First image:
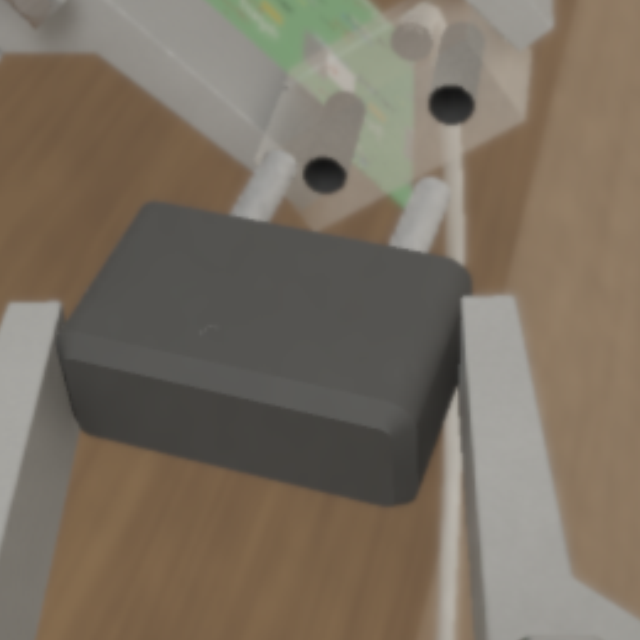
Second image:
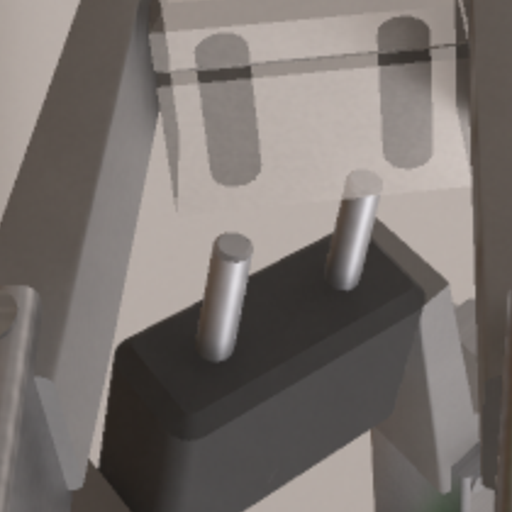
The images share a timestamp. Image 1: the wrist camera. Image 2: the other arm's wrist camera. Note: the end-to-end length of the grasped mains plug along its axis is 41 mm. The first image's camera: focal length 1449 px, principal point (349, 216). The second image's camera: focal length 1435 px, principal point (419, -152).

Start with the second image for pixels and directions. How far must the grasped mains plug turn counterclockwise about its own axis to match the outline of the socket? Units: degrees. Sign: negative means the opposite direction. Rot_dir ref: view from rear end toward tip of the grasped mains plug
36
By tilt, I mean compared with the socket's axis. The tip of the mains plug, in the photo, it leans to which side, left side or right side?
right
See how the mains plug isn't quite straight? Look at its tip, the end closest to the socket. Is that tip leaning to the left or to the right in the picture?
Right
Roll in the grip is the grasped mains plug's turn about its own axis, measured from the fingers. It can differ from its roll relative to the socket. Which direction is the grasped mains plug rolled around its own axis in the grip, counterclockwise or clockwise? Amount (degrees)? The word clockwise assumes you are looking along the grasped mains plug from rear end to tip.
Counterclockwise, 1°
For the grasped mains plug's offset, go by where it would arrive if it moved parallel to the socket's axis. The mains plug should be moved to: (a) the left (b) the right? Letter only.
b
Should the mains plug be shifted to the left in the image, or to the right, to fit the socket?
It should be shifted to the right.
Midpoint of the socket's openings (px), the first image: (386, 141)
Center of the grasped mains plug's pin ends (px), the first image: (356, 175)
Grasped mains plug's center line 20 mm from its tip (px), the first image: (299, 289)
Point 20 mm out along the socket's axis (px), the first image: (362, 234)
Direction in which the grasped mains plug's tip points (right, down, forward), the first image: [0.32, -0.64, 0.70]
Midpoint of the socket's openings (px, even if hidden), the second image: (322, 159)
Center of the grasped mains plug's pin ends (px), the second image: (302, 210)
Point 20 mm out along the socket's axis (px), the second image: (332, 286)
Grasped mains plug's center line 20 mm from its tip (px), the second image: (275, 332)
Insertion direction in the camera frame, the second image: [-0.02, -0.86, -0.52]
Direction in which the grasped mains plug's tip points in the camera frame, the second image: [0.20, -0.85, -0.49]
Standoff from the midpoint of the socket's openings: 7 mm
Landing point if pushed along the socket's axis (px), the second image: (298, 167)
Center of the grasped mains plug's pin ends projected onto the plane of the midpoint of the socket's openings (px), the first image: (364, 146)
